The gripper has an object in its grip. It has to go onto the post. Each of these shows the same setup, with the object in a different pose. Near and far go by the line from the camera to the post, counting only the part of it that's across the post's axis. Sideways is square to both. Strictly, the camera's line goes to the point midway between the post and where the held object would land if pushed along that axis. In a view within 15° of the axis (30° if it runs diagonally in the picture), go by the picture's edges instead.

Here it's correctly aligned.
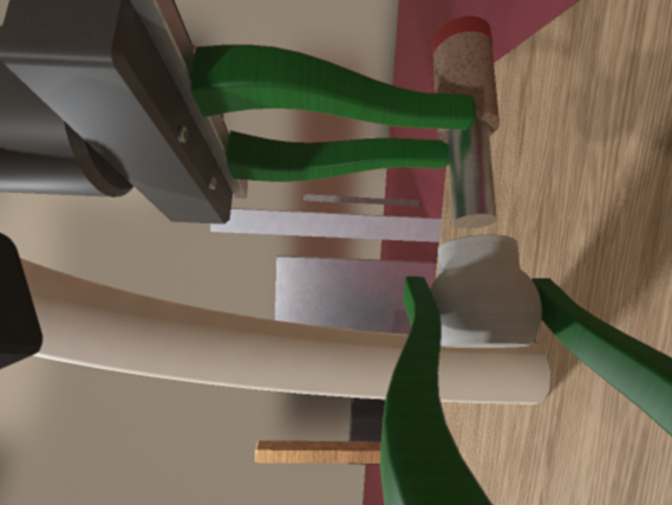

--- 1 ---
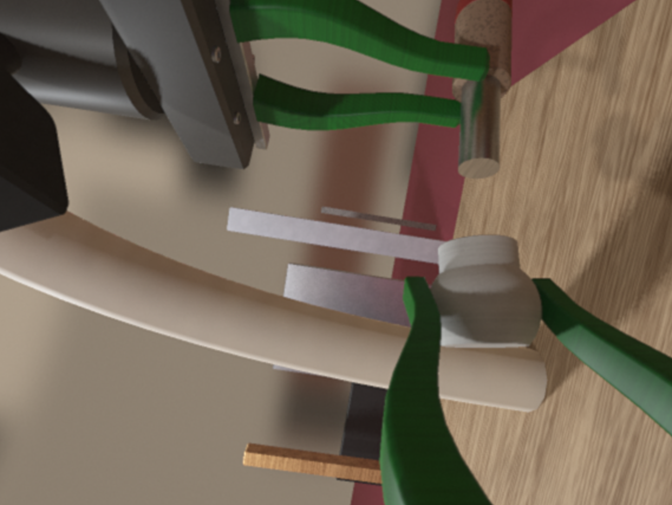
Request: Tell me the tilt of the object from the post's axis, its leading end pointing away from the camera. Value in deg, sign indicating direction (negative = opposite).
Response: -4
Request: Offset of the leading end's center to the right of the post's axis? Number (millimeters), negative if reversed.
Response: 0.1
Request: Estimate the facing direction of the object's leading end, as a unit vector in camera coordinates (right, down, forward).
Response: [0.01, -0.97, 0.23]

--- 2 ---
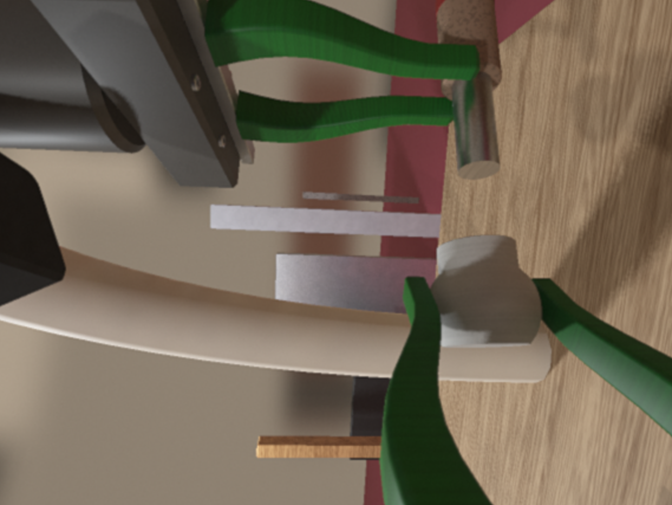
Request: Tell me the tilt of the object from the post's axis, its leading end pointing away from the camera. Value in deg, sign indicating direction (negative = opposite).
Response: 0
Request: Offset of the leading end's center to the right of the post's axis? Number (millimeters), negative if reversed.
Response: -3.2
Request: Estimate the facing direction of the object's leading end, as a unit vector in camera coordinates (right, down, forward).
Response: [-0.02, -0.97, 0.23]
